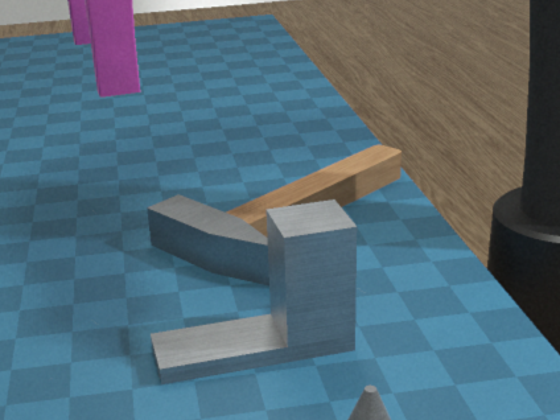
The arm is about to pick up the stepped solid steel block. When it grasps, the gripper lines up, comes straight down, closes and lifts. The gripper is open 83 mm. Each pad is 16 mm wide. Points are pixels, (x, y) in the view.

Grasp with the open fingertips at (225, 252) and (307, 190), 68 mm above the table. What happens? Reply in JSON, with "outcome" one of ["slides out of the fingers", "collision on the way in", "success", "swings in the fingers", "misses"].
{"outcome": "slides out of the fingers"}
